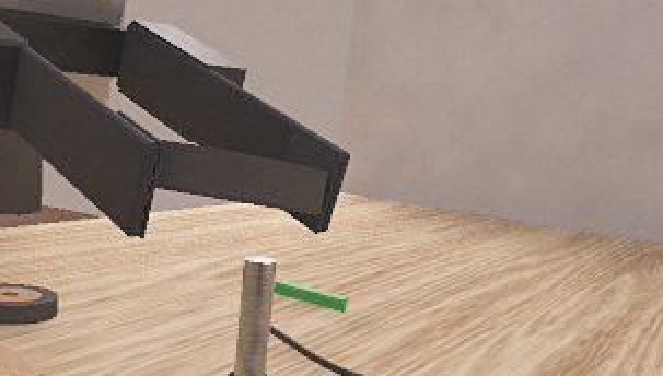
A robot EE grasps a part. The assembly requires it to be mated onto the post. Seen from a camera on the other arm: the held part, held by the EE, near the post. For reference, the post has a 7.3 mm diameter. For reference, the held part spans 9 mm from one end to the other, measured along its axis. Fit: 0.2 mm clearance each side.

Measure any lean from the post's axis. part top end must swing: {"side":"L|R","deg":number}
{"side":"L","deg":4}
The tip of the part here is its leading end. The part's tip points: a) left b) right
a
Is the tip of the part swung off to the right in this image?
No.
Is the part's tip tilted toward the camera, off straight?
Yes.
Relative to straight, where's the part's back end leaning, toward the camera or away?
It's leaning away from the camera.
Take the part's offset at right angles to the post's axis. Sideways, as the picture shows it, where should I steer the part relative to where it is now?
Further right
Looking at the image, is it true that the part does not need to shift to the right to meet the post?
No
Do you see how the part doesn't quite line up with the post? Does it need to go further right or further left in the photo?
It needs to go further right.
